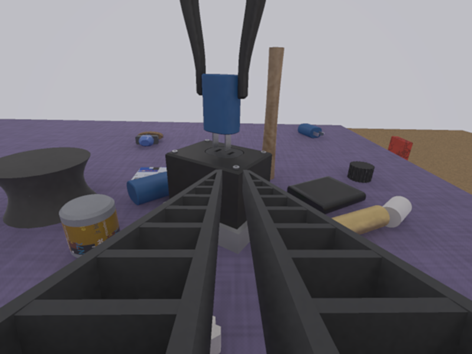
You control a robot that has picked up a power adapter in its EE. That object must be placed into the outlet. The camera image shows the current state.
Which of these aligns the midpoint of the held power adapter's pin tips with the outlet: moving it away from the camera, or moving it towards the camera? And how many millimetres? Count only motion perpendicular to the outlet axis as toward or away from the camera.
Hard to tell from this view: somewhere between 5.0 mm towards and 6.0 mm away. A closer look or another angle would help.
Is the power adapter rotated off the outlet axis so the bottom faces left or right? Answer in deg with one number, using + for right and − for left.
0
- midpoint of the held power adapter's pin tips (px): (221, 149)
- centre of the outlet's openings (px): (224, 151)
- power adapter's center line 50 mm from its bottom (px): (221, 83)
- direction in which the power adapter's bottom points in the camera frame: [-0.02, 0.92, 0.40]
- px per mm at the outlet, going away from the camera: 0.4
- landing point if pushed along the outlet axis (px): (221, 151)
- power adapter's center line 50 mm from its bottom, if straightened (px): (221, 83)
